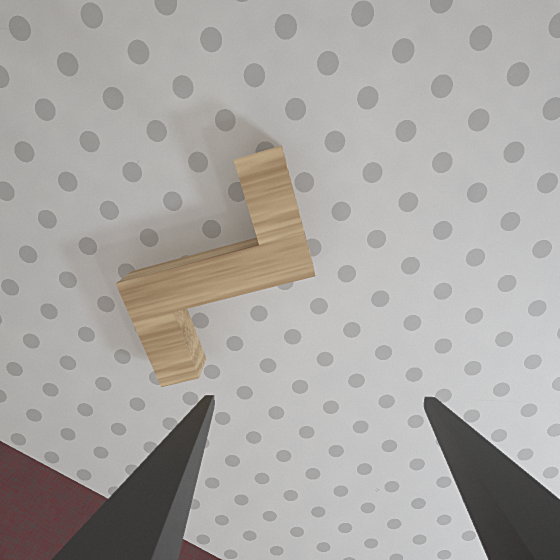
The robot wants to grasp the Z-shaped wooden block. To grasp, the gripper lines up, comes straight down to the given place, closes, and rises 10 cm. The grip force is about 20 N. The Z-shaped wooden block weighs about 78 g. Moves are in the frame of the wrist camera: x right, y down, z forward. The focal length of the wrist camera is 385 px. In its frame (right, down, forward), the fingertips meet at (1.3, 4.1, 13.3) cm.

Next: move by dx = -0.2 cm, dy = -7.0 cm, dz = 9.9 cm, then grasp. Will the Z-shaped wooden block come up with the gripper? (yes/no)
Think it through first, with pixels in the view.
Open fingertips: (239, 232) and (358, 232)
Their height above the table: 0.4 cm
Way in: clear.
The fingers overlap it by 2.0 cm from their tips.
Width at the pads: 2.7 cm
Once gripped, the pads press on it about 10° from head-on.
Weight: about 78 g
Center of mass: (218, 273), 4.5 cm horizontally from the middle of where it's gripped
The pads can hold that.
Answer: yes
